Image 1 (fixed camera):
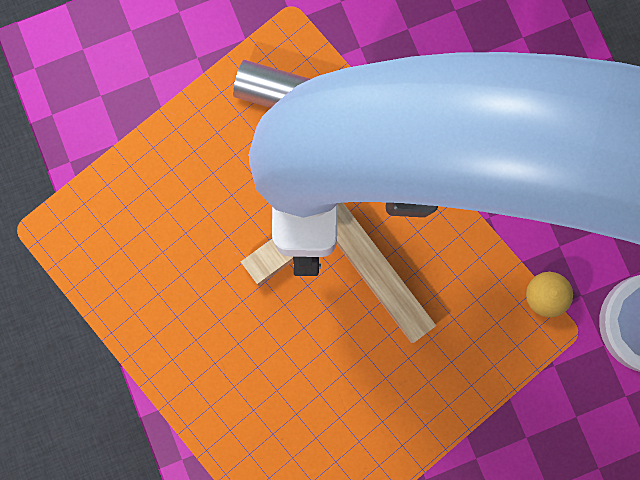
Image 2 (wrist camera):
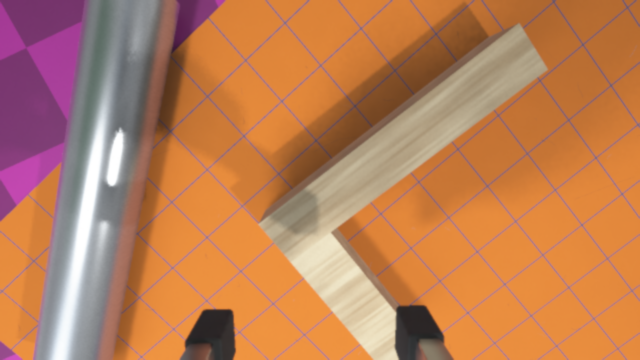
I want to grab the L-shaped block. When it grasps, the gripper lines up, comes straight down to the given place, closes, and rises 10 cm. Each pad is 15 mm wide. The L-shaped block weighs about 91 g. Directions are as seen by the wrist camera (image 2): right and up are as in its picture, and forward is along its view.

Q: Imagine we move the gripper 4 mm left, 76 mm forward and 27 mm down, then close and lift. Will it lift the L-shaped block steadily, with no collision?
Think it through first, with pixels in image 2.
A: Open fingertips: [262, 318] and [359, 316]
Their height above the table: 8 mm
Way in: a finger hits the L-shaped block at [367, 351].
Answer: No

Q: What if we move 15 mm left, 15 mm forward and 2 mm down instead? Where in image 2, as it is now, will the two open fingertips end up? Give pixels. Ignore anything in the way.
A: [205, 319] and [348, 316]

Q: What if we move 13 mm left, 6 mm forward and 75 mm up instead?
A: [205, 119] and [357, 117]

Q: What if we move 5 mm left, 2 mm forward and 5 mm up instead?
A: [222, 313] and [379, 310]

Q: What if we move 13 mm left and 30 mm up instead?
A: [198, 246] and [358, 243]

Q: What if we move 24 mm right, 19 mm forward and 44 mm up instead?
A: [307, 200] and [444, 198]

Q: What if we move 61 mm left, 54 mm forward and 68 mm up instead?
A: [143, 151] and [253, 150]
